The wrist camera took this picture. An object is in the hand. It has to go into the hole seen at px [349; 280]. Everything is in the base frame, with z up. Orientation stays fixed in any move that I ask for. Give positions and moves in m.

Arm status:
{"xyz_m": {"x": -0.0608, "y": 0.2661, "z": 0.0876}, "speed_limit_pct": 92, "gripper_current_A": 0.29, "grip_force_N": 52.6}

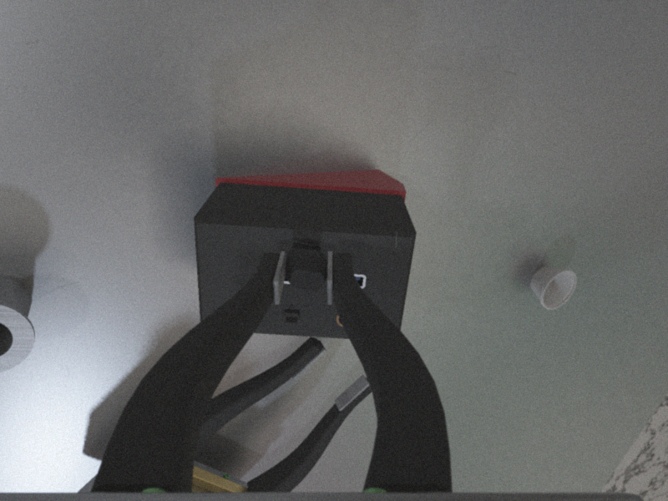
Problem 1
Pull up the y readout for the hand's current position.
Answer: 0.2661 m
